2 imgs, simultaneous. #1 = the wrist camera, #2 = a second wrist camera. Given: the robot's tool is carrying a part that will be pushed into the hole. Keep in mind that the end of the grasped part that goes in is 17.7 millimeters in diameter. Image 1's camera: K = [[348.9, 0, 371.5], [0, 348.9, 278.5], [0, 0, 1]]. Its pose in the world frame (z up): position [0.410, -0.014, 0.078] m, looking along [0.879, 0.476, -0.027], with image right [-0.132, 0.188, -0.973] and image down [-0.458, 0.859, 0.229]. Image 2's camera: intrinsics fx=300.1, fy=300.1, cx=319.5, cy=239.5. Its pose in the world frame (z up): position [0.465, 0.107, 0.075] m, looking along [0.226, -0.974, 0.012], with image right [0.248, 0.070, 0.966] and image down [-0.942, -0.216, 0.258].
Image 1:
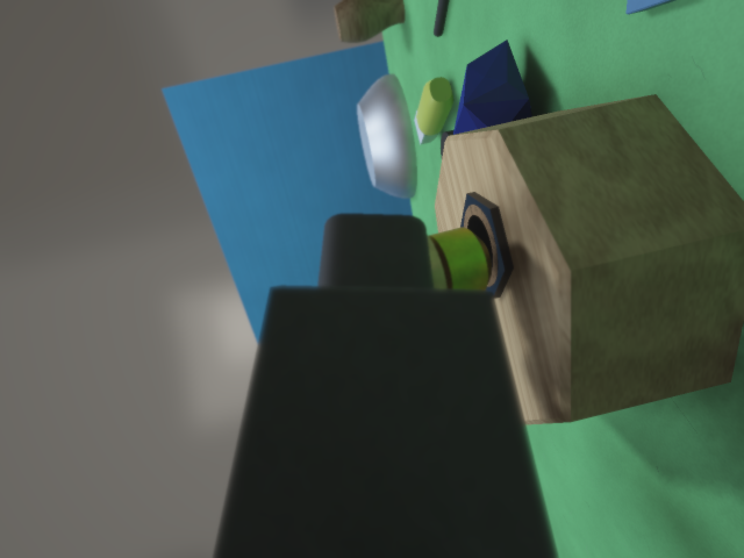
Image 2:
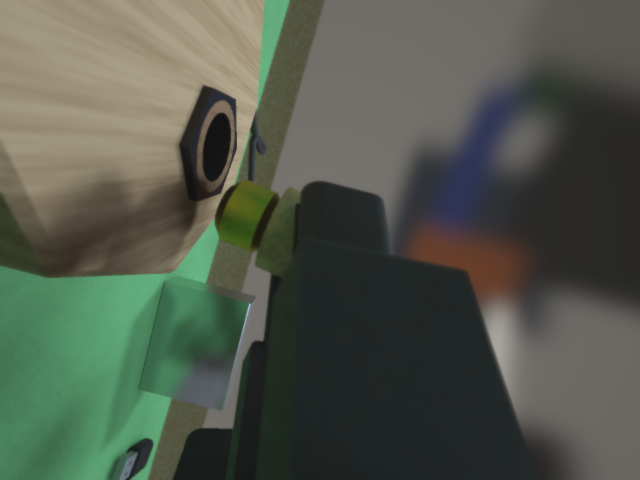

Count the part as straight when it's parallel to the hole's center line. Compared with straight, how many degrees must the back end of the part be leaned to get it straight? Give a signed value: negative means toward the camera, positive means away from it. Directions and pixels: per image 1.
+8.3°
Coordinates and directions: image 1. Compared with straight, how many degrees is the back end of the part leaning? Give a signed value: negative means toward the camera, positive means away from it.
-8.3°
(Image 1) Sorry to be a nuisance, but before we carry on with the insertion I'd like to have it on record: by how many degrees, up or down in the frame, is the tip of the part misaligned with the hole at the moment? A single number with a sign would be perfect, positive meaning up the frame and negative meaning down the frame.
+1.7°
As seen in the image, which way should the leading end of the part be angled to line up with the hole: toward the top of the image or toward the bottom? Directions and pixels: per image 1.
bottom
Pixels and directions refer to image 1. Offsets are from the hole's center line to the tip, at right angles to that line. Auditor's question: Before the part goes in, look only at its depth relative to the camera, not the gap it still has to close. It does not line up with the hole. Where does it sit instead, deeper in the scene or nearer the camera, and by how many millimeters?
Nearer the camera, 14.1 mm
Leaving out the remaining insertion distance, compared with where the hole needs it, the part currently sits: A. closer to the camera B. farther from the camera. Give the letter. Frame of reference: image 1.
A
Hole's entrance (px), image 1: (479, 246)
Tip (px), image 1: (477, 259)
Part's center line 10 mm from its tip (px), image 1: (440, 269)
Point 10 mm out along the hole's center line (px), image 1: (445, 253)
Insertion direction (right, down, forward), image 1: [0.97, -0.23, 0.03]
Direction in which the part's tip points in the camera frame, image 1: [0.95, -0.26, 0.17]
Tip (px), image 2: (226, 206)
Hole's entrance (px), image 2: (217, 148)
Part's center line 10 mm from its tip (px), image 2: (260, 221)
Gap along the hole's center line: 0.61 cm
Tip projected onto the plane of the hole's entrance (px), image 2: (204, 200)
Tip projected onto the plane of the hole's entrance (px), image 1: (501, 254)
